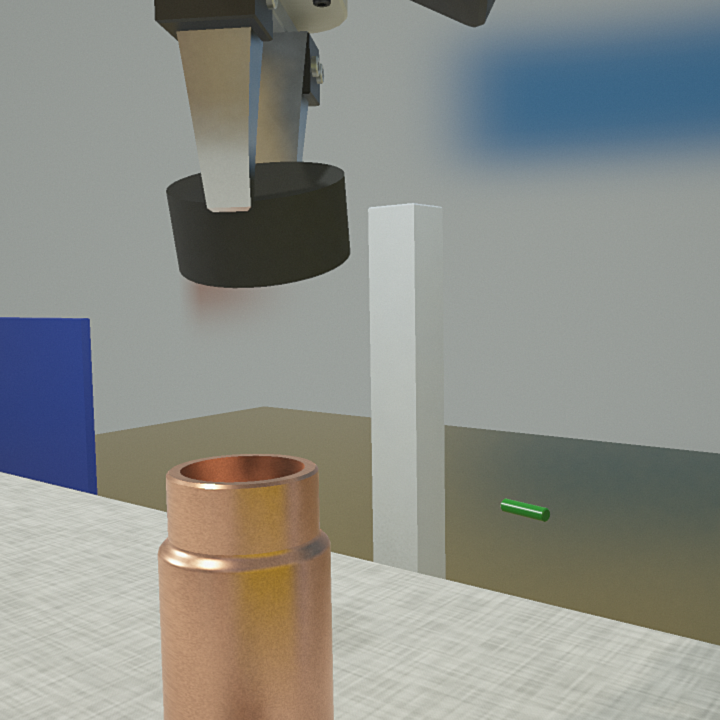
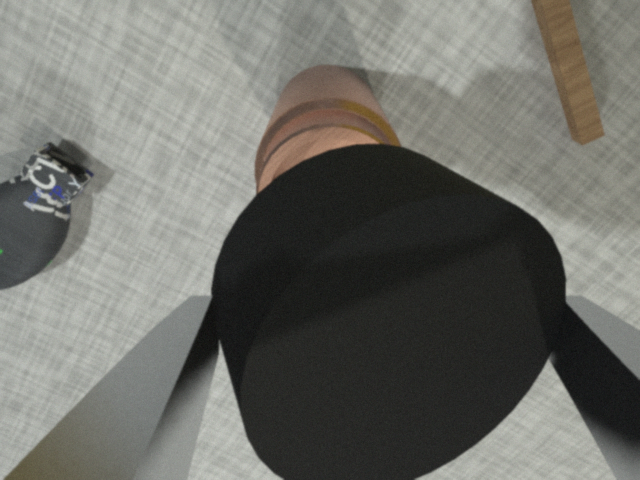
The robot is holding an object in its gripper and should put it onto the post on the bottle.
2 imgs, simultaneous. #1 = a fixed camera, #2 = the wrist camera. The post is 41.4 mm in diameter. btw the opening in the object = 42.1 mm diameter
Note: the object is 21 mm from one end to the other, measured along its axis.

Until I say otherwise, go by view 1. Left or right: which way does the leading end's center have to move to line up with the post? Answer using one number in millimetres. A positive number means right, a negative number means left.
-7.5
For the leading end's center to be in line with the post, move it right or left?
left
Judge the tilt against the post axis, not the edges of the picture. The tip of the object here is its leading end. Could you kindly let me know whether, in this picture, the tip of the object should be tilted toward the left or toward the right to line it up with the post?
The tip should be tilted toward the left.
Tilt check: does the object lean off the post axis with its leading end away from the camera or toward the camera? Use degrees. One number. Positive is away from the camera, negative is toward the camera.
19
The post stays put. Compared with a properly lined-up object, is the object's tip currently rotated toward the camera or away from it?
The tip is rotated 19° away from the camera.
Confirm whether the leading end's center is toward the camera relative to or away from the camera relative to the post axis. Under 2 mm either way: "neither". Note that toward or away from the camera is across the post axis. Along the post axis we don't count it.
toward
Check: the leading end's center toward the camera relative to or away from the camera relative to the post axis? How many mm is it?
toward, 4.1 mm
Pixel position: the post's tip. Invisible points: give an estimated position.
[243, 468]
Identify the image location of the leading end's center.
[265, 259]
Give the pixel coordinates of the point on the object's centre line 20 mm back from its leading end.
[256, 183]
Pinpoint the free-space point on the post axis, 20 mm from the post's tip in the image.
[240, 395]
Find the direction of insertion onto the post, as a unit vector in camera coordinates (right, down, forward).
[0.02, 1.00, 0.08]
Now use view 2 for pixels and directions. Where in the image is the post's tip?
[331, 199]
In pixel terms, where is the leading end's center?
[352, 280]
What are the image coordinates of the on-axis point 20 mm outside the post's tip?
[333, 231]
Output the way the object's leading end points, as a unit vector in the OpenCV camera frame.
[-0.34, -0.43, 0.84]
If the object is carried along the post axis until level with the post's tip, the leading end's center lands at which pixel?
[339, 170]
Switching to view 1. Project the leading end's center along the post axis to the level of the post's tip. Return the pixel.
[270, 470]
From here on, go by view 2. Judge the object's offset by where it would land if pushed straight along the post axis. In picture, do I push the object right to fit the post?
No
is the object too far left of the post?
no
